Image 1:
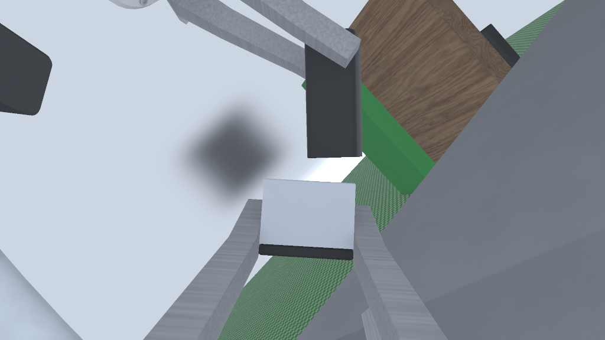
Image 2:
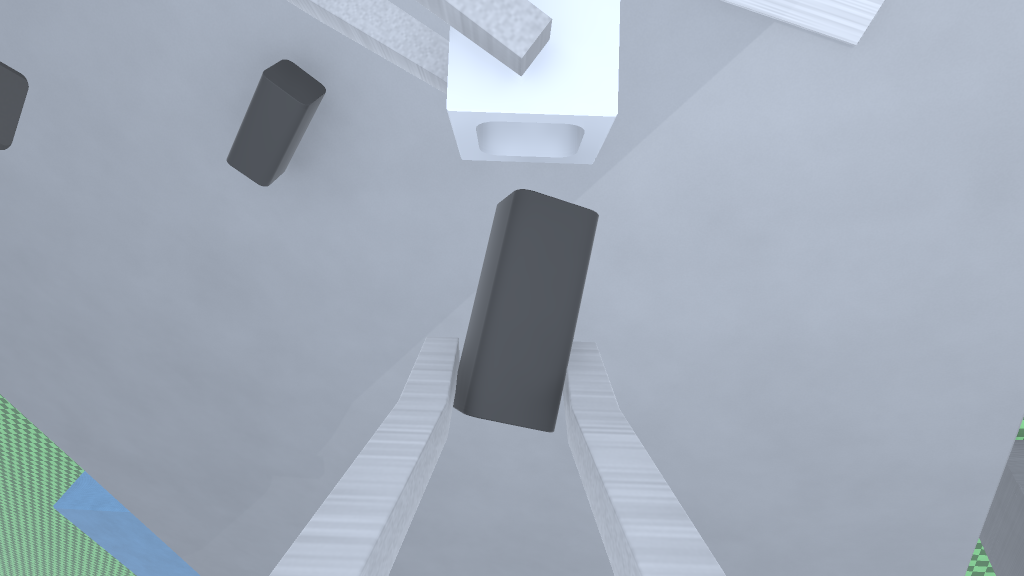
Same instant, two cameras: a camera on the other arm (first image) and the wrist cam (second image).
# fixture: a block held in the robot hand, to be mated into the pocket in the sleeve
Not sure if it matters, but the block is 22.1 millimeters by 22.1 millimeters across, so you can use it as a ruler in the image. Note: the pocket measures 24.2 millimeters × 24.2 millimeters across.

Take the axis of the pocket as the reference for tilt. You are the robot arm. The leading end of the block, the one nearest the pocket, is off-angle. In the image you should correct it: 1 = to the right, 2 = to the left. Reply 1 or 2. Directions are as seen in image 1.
2
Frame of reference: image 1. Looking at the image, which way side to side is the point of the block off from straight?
Right
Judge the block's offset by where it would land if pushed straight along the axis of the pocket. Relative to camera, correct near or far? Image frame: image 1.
Near
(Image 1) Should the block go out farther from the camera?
No
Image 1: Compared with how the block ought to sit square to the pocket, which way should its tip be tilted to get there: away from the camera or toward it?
Toward it
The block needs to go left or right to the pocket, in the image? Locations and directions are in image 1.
Left
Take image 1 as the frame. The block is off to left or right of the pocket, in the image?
Right
